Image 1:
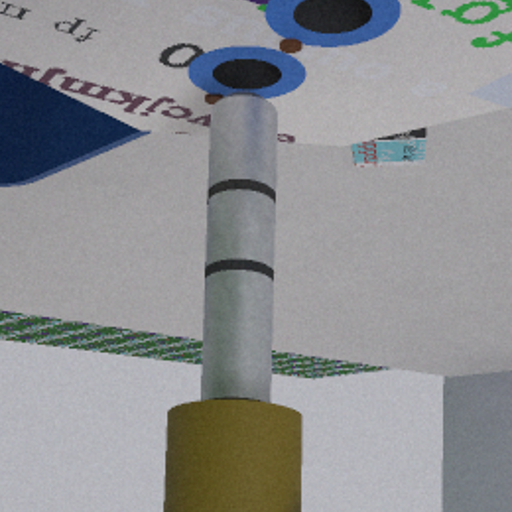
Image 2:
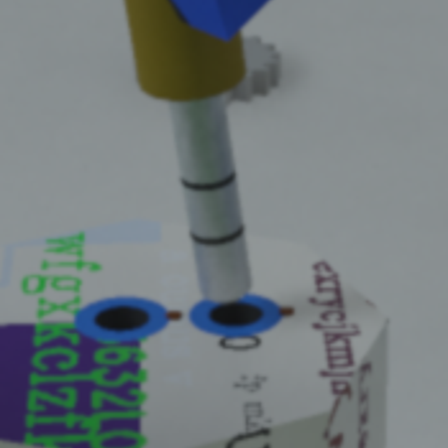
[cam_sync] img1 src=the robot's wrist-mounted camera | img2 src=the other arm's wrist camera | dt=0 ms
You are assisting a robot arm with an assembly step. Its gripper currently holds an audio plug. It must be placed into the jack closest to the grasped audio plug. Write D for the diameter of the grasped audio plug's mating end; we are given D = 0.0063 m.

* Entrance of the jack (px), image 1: [247, 74]
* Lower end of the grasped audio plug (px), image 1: [244, 104]
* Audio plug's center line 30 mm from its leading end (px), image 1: [235, 416]
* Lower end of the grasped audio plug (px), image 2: [227, 293]
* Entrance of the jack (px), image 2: [235, 314]
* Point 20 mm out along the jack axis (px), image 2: [233, 166]
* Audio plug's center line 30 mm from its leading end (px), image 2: [192, 75]
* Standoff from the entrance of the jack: 0.35 cm
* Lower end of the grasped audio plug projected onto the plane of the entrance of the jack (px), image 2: [227, 318]
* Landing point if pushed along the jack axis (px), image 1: [244, 67]
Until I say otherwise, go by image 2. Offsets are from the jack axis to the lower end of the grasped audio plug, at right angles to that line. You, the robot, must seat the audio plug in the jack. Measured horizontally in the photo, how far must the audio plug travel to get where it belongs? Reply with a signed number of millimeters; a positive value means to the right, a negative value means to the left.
+1.0 mm
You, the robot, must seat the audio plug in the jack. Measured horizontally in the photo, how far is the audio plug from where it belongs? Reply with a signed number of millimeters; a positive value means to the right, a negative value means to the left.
-1.0 mm
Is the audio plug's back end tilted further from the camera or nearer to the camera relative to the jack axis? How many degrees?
Nearer, 6°
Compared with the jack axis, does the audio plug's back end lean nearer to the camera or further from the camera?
Nearer
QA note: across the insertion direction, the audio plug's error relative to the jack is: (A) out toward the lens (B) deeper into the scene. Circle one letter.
A
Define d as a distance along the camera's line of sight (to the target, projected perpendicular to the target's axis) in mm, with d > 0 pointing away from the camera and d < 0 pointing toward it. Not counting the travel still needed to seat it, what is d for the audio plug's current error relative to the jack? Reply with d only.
-0.9
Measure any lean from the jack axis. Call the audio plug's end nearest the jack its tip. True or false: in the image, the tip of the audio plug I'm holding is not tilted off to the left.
True
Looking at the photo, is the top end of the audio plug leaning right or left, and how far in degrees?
Left, 6°
